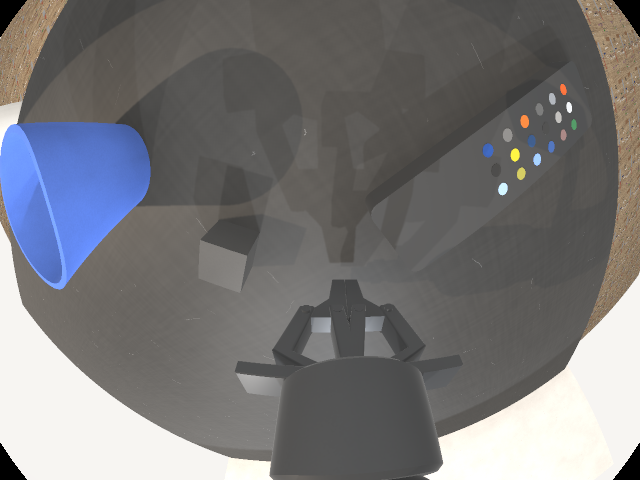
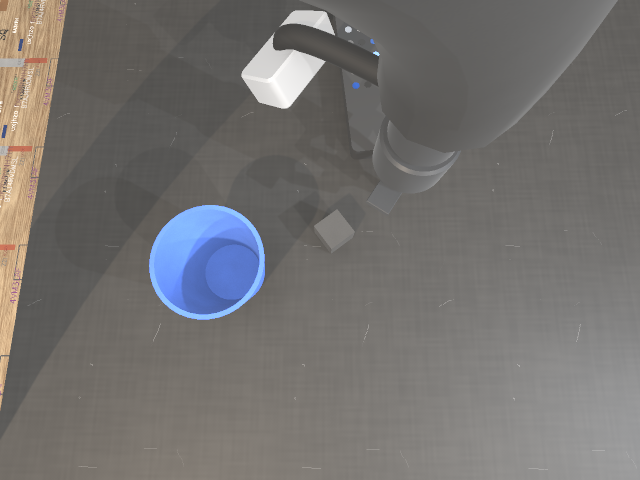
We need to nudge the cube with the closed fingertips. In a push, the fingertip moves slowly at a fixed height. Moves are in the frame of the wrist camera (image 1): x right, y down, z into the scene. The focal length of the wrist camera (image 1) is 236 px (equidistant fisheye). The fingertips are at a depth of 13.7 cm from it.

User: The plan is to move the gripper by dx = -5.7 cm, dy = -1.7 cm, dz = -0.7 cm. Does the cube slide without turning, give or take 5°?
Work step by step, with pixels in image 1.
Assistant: The push goes from (344, 286) to (245, 259).
In image 1, it goes mostly left.
The center of mass is at (228, 255).
The push's line passes through the center of mass.
Pushing left, through the center of mass, slides it with almost no turn.
Answer: Yes.
